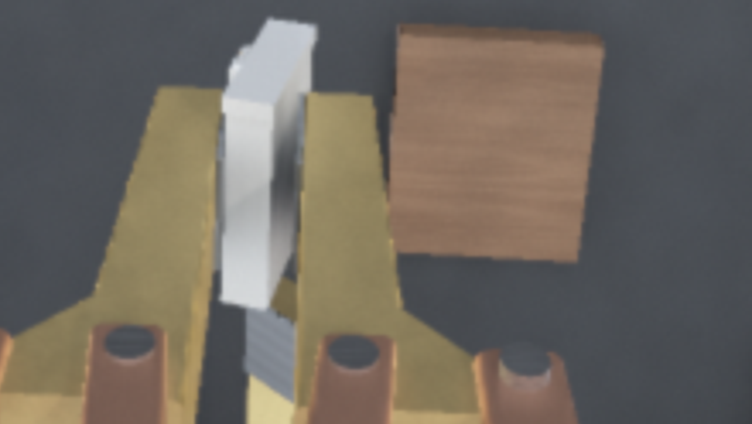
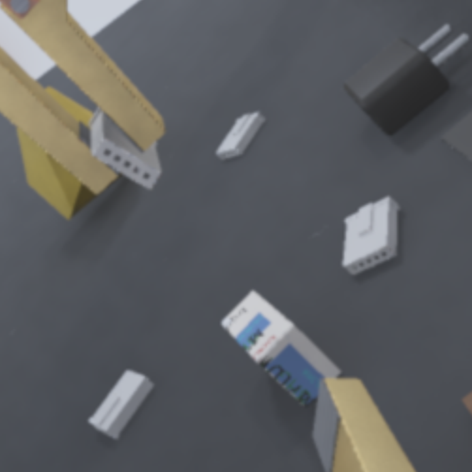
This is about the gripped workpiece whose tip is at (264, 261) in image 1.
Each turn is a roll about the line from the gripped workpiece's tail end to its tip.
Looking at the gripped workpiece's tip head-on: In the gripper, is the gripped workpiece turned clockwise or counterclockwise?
Counterclockwise
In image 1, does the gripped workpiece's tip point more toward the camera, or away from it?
Away
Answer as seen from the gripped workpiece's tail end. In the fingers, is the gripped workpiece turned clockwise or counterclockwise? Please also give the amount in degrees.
Clockwise, 13 degrees
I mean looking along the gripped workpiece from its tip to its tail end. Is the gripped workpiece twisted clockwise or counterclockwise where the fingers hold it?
Counterclockwise
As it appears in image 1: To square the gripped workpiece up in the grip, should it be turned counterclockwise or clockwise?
Counterclockwise
